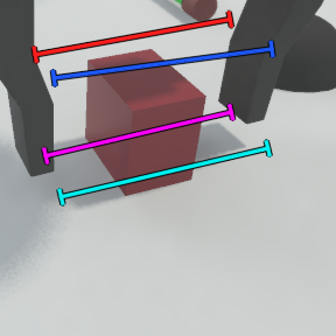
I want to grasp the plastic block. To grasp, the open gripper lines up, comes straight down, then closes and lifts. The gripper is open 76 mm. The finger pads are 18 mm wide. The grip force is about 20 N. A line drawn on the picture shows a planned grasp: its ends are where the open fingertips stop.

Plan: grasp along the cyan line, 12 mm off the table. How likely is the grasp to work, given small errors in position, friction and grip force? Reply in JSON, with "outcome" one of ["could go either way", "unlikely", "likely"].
{"outcome": "likely"}
